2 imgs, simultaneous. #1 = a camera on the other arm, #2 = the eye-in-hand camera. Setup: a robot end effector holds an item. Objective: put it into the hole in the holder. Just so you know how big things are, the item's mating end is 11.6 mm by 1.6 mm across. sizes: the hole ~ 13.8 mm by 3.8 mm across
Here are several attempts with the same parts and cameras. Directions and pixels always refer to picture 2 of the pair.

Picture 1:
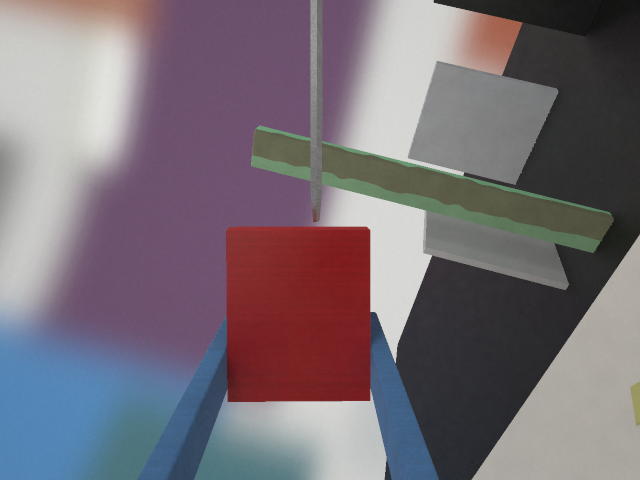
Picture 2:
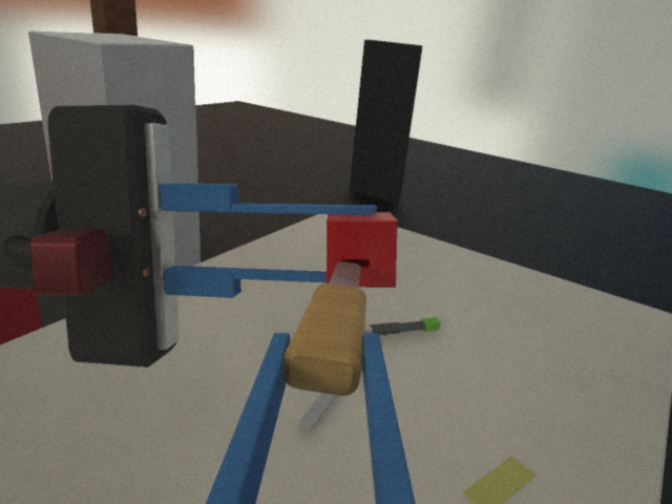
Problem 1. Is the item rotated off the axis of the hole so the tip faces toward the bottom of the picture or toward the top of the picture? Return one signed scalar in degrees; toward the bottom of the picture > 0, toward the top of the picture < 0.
0

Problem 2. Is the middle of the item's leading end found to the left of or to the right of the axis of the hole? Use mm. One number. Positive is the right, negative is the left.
-3

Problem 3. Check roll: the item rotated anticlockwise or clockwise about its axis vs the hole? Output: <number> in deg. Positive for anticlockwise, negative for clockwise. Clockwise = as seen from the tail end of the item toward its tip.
-7

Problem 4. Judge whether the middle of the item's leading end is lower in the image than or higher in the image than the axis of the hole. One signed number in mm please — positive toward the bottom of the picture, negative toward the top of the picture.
0
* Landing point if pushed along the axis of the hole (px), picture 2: (349,263)
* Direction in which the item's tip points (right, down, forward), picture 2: [0.08, -0.18, 0.98]

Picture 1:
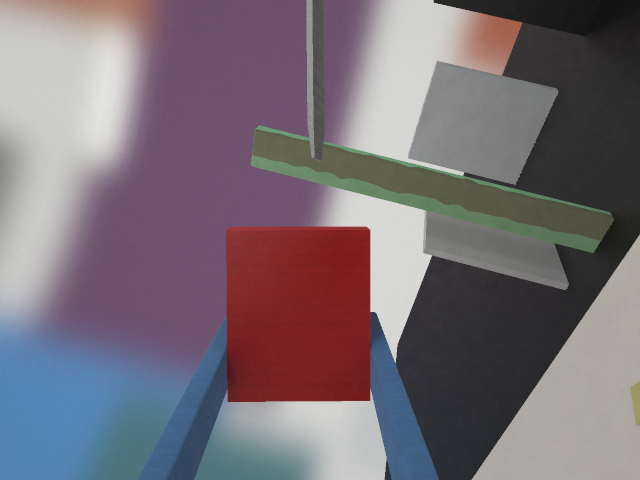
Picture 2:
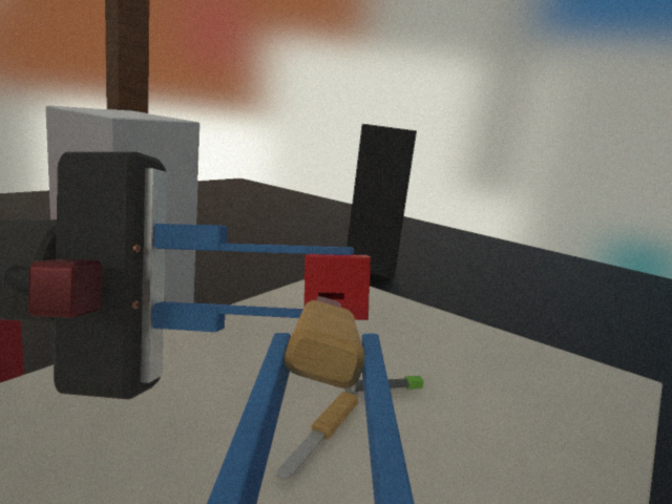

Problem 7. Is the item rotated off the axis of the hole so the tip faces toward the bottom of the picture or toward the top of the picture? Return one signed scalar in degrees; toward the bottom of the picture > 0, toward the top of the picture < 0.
0

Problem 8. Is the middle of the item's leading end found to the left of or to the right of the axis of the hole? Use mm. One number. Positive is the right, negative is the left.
-1

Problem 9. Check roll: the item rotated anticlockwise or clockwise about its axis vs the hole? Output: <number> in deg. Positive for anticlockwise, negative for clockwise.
-15

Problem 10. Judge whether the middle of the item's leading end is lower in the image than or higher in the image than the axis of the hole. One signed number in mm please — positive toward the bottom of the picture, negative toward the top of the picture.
0
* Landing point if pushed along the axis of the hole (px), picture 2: (329,296)
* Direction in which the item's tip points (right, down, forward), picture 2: [-0.01, -0.01, 1.00]

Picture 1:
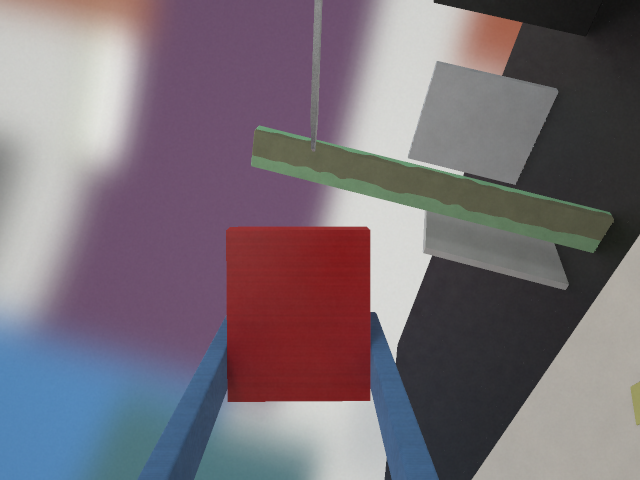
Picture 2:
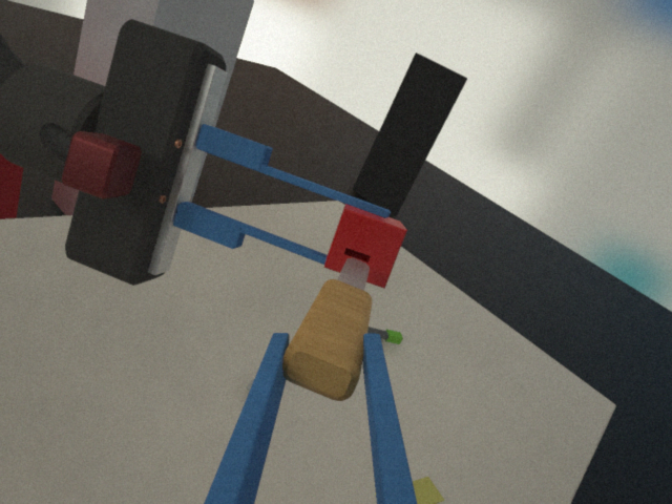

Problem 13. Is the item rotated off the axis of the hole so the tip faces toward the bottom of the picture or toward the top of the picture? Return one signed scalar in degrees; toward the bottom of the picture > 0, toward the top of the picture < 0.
-1

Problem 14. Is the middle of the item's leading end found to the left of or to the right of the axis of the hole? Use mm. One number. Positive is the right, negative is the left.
1

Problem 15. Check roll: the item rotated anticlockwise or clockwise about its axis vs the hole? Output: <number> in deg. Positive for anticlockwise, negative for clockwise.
-2

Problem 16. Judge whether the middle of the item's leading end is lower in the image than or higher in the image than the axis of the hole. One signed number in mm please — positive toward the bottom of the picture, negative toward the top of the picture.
-1
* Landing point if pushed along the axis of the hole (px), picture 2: (358,253)
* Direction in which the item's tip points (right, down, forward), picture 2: [0.12, -0.19, 0.98]

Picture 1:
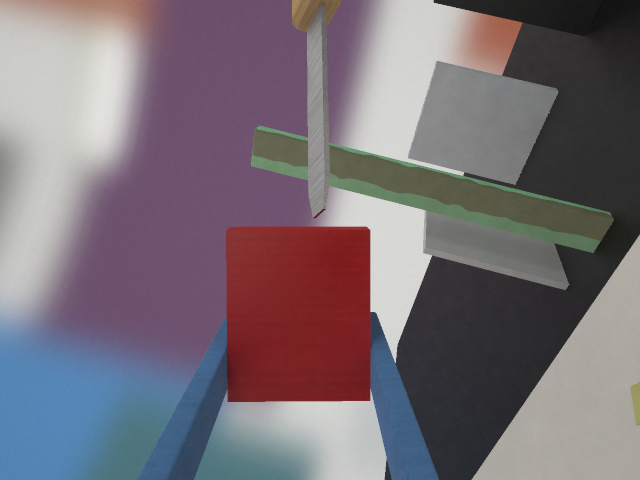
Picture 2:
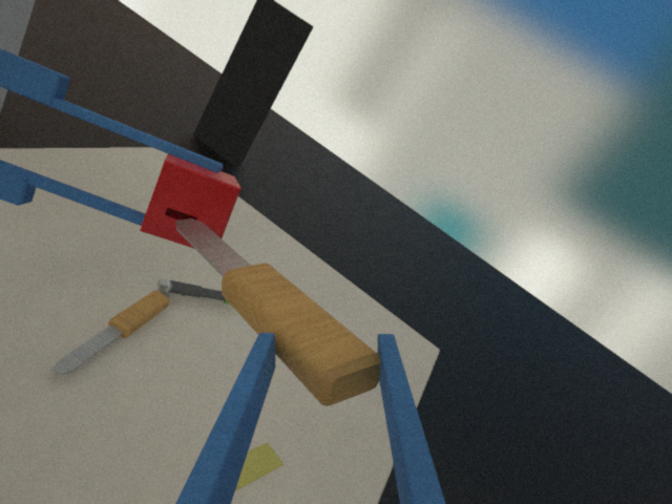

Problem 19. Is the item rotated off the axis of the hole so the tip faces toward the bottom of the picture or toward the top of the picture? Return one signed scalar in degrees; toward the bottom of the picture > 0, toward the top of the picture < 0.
-7

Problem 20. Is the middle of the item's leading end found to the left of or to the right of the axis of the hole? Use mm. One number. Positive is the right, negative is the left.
1

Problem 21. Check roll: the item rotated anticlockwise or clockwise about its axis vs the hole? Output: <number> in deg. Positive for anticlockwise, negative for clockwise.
22

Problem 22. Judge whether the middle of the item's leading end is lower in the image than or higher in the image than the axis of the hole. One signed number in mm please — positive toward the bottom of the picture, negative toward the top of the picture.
1
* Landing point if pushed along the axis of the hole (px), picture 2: (184,218)
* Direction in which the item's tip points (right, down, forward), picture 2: [-0.55, -0.35, 0.76]

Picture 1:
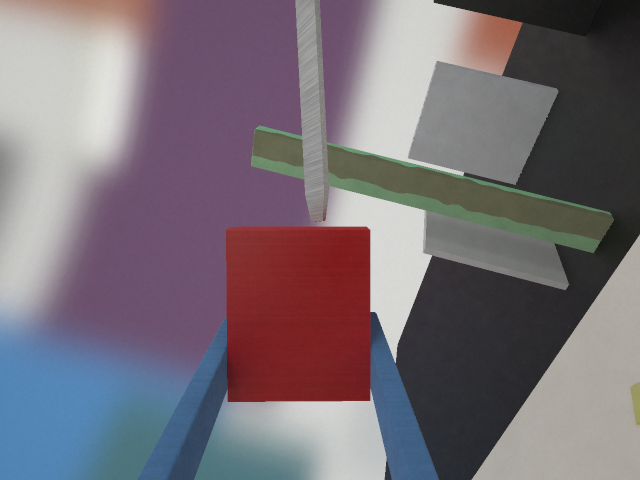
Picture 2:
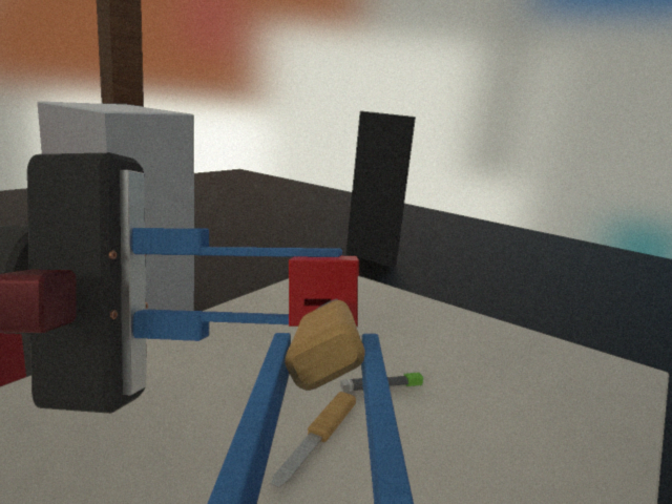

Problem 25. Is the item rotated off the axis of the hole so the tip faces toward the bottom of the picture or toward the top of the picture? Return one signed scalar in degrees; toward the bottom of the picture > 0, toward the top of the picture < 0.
3

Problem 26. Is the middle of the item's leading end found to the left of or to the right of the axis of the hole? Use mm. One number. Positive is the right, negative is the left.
5

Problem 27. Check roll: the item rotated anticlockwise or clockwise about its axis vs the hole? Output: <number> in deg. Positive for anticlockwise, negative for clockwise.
27

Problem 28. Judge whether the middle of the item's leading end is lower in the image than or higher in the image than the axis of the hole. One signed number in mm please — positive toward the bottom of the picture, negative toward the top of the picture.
0
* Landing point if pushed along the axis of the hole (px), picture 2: (327,303)
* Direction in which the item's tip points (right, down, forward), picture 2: [-0.01, 0.00, 1.00]
